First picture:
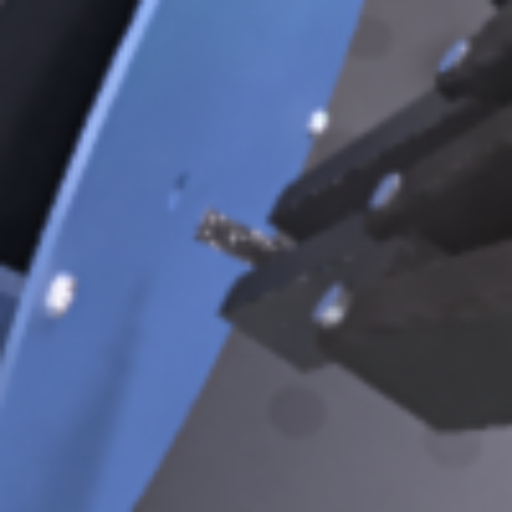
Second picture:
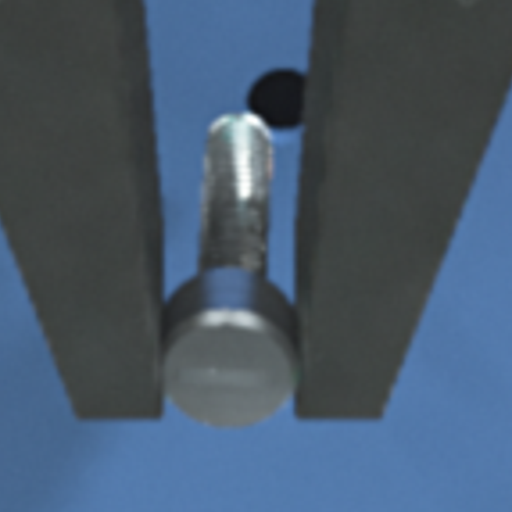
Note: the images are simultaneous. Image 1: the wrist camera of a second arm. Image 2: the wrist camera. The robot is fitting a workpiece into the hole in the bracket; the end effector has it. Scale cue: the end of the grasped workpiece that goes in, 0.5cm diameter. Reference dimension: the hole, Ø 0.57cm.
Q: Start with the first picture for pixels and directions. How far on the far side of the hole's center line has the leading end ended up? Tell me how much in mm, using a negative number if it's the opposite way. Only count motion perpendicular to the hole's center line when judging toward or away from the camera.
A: -2
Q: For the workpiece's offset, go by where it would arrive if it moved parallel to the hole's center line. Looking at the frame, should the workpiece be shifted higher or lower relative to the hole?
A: Higher
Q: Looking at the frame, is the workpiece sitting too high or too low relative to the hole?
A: Too low
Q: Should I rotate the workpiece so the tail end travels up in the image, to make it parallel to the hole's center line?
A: yes
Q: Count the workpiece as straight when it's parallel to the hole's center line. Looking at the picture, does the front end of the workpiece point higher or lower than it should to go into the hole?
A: higher
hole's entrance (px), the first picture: (177, 191)
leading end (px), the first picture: (201, 223)
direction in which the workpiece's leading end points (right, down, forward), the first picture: [-0.88, -0.44, 0.20]
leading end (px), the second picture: (238, 145)
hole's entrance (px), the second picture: (282, 106)
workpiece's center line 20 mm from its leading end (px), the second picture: (229, 339)
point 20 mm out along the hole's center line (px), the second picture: (287, 287)
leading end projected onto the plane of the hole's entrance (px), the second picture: (238, 100)
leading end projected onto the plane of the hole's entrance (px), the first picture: (166, 208)
